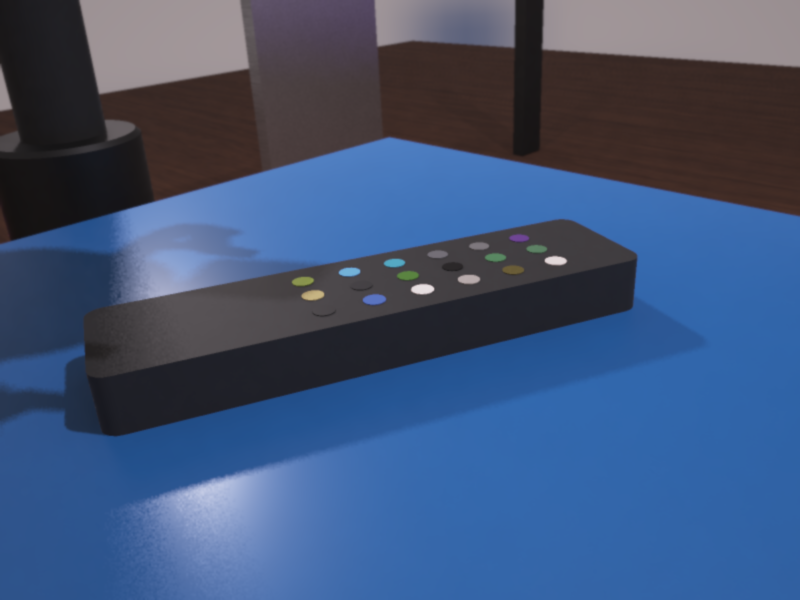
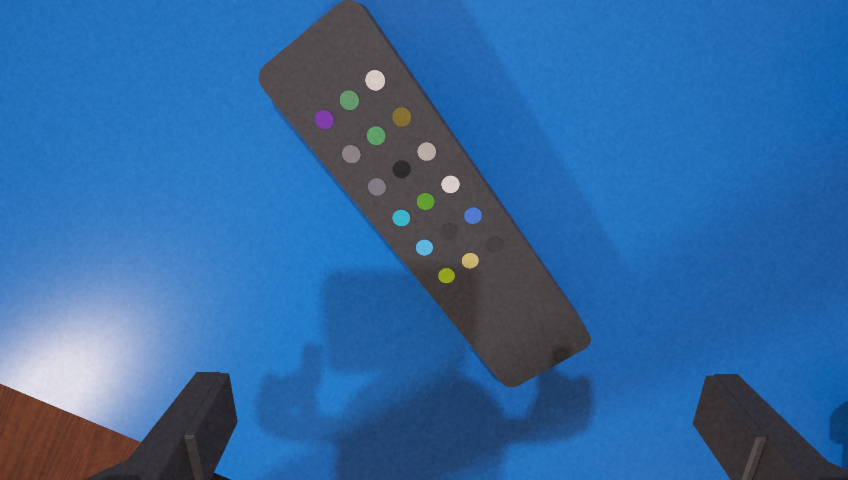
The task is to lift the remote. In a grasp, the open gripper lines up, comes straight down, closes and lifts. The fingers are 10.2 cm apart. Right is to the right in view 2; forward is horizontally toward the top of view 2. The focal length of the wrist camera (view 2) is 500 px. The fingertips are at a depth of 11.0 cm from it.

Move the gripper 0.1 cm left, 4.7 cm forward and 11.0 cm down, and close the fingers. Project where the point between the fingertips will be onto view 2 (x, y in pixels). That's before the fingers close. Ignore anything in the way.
[444, 107]

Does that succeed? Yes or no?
No

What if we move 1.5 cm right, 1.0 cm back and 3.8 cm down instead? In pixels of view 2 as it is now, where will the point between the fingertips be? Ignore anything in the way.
[505, 337]

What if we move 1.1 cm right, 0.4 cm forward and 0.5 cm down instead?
[515, 369]

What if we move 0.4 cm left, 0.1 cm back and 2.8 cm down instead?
[441, 330]

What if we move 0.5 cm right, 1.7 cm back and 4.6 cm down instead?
[469, 341]
